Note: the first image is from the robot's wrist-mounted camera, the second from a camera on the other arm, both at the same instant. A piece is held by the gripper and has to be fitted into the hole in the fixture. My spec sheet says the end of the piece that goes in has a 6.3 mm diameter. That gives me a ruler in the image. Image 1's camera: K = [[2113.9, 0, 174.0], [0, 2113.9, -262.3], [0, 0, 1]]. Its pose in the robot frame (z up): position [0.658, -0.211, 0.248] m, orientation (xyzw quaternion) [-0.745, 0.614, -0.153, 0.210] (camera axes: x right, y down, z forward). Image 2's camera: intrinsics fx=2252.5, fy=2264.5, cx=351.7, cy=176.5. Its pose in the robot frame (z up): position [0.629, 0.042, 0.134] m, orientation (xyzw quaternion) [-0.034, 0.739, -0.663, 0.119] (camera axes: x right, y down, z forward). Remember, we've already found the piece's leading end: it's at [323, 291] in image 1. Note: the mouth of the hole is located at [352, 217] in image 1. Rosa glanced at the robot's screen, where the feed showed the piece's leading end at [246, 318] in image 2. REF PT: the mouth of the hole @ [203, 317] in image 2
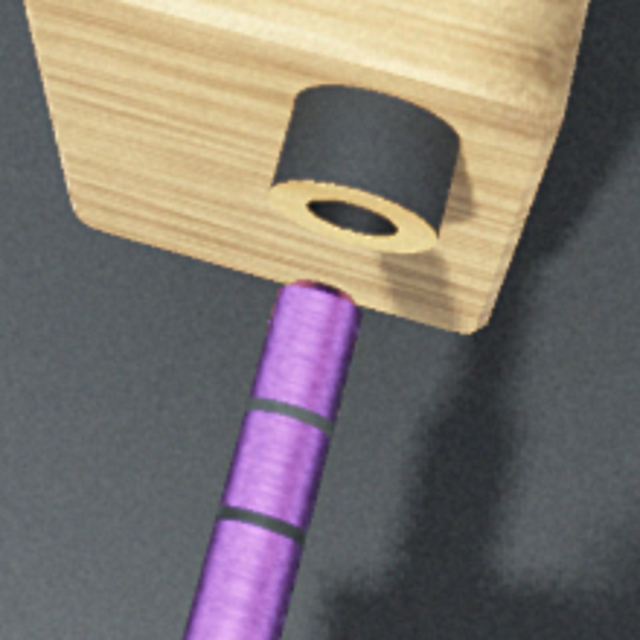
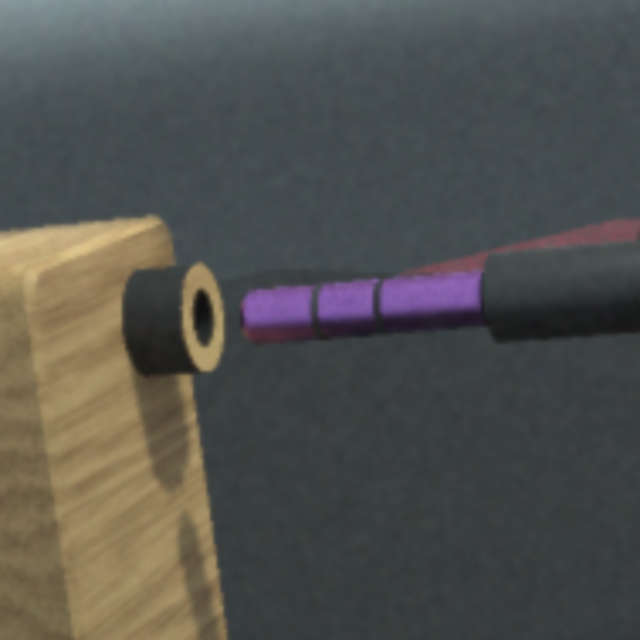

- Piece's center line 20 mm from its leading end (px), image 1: [248, 573]
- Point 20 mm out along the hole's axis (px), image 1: [280, 490]
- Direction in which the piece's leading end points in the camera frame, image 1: [0.29, -0.83, 0.47]
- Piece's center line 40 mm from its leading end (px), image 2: [581, 290]
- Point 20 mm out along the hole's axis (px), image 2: [363, 304]
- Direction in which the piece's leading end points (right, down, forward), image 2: [-0.95, 0.10, 0.31]
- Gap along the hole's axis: 5.7 mm
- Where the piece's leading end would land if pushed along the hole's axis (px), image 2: [201, 322]
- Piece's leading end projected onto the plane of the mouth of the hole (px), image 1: [343, 216]
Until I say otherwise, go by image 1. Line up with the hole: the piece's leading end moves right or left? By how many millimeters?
Right, 0.6 mm
